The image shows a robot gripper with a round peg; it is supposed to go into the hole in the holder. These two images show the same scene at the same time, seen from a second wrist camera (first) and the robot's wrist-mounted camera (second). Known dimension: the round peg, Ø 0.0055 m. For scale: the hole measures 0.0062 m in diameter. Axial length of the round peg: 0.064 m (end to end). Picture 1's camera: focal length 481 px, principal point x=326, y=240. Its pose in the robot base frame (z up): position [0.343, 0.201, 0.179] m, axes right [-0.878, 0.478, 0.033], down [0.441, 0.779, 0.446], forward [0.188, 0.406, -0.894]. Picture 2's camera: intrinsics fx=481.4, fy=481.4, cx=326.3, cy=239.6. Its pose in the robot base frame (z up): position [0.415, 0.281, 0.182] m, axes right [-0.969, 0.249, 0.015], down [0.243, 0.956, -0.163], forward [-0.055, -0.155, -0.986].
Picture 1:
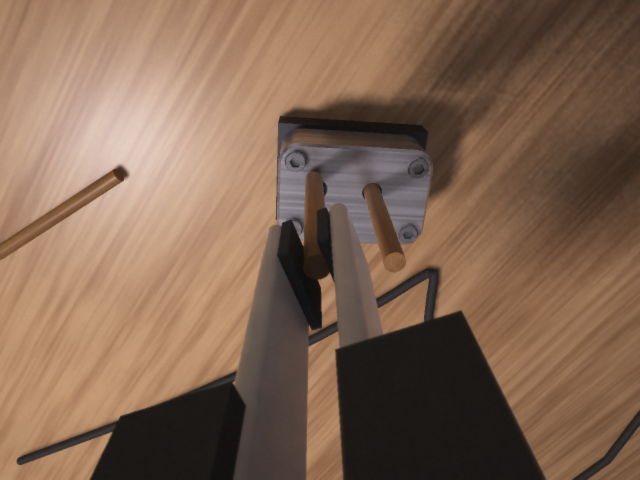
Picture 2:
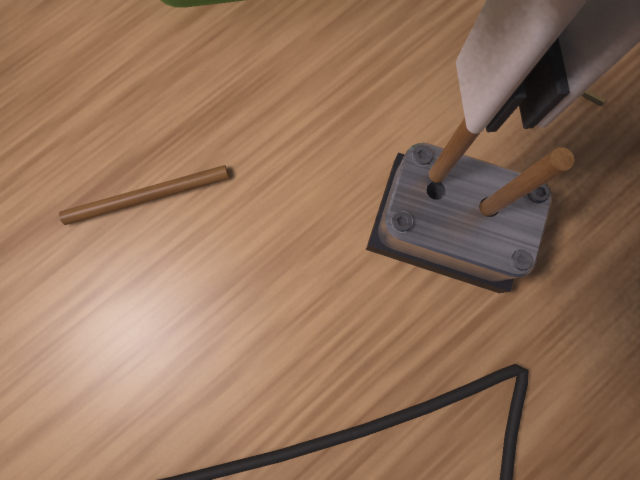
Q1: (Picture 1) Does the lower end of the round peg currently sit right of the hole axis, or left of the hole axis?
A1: Left
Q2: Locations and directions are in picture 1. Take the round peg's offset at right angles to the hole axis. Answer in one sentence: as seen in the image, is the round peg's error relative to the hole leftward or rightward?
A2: Its error is leftward.
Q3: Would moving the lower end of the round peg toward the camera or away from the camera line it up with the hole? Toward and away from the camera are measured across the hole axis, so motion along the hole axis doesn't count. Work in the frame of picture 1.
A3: Away
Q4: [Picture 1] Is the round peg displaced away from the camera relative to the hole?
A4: No
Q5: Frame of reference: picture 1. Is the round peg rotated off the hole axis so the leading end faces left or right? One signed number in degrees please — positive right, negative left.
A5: -0.2
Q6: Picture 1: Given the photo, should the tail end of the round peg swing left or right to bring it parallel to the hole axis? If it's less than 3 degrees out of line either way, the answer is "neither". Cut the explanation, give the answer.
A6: neither
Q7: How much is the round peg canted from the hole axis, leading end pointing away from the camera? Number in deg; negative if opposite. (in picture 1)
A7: 3.8
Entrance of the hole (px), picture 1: x=317, y=189
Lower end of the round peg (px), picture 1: x=313, y=179
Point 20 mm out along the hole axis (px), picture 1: x=318, y=213
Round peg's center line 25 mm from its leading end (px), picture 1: x=314, y=204
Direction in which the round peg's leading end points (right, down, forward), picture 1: [-0.04, -0.39, 0.92]
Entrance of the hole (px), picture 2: x=436, y=190
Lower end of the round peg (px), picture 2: x=437, y=174
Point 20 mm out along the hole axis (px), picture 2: x=453, y=171
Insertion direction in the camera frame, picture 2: [-0.01, 0.16, 0.99]
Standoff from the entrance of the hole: 3 mm
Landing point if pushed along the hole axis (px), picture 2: x=435, y=176
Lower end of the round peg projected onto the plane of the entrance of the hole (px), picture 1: x=313, y=177
